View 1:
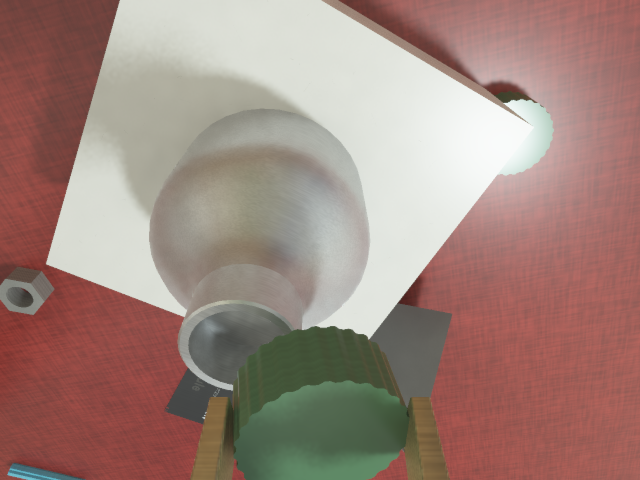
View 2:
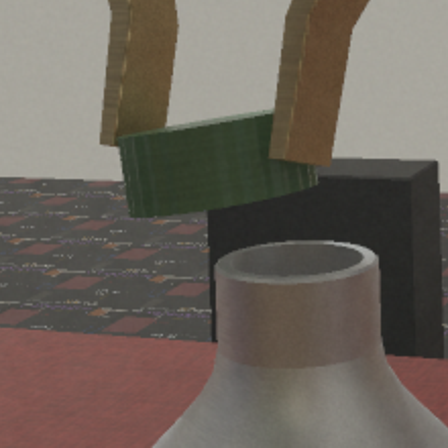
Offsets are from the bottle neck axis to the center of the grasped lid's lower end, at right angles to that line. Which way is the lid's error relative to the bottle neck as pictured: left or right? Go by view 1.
Right
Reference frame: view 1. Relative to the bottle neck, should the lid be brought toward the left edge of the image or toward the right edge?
It should be brought toward the left edge.
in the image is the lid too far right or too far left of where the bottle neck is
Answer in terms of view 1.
too far right
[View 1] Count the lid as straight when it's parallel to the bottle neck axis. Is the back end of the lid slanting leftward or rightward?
It slants rightward.
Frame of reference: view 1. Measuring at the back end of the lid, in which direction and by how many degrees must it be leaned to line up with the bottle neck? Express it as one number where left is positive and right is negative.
+10°
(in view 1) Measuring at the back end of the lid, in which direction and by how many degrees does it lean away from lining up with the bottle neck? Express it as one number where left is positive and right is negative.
-10°
